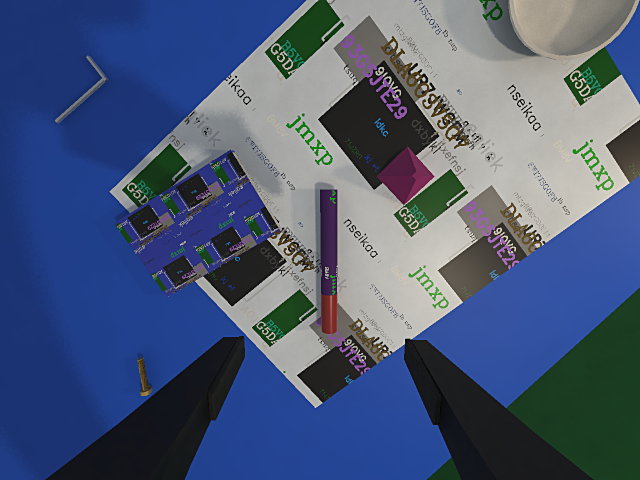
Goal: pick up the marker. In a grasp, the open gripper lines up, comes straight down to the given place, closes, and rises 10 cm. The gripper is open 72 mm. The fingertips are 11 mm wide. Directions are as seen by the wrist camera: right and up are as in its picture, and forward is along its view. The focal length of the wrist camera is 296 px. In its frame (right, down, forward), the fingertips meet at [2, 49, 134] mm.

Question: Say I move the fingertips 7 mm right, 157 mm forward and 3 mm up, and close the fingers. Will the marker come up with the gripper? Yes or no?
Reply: Yes

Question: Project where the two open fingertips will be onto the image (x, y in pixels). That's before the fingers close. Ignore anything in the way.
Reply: [292, 286] and [365, 286]
